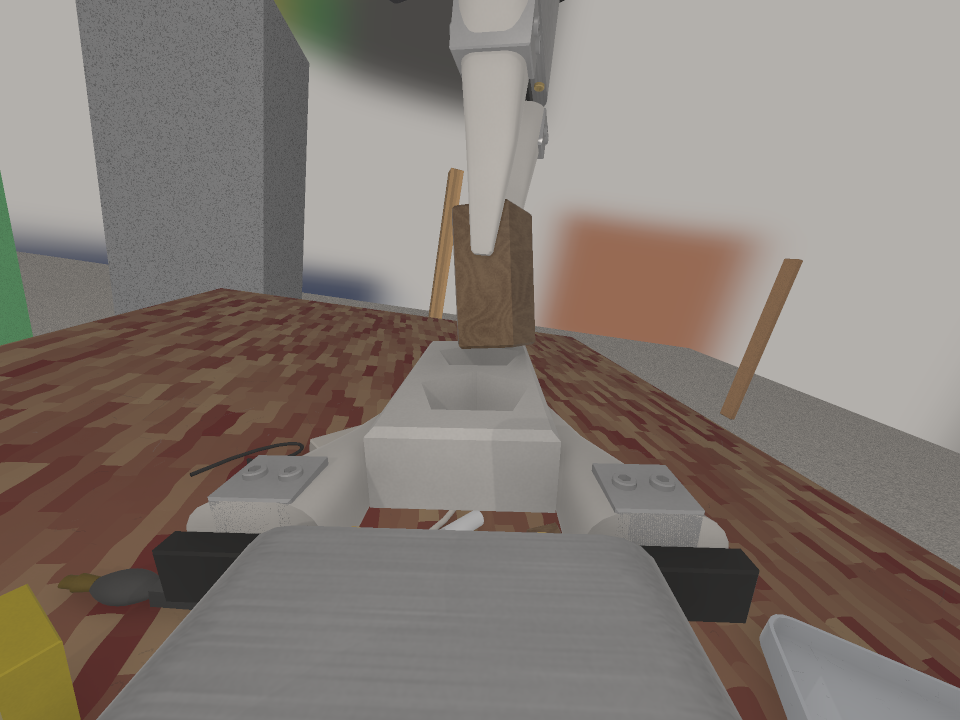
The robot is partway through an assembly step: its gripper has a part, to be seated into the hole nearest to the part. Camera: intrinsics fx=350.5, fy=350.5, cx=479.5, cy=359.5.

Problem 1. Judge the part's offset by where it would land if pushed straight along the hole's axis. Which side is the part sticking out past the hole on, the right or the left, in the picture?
right
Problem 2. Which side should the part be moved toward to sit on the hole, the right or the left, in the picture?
left
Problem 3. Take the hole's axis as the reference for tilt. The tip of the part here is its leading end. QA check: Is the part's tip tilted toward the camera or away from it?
The tip is tilted 10.9° toward the camera.
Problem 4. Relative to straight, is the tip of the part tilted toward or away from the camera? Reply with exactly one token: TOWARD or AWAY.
TOWARD
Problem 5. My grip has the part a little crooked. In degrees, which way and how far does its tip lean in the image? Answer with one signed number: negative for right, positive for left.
-3.1°
